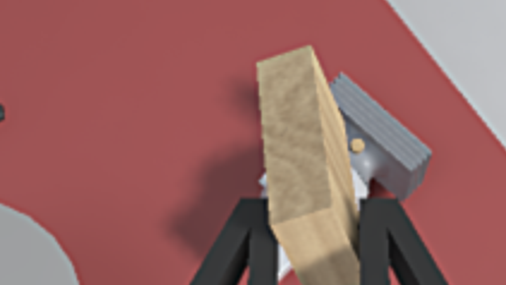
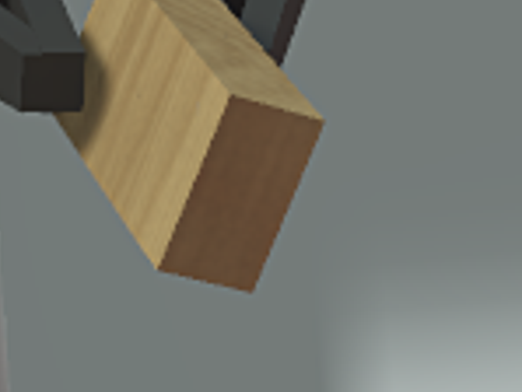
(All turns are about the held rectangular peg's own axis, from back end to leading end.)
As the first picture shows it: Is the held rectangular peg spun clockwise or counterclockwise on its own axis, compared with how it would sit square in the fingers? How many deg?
counterclockwise, 19 deg
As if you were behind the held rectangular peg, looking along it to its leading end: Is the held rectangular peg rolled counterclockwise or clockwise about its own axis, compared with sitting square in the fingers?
counterclockwise
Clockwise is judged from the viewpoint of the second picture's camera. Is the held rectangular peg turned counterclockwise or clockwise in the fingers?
clockwise
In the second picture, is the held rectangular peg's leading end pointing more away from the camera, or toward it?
toward
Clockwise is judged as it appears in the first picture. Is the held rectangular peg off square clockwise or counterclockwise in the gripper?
counterclockwise
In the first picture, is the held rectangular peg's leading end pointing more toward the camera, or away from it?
away
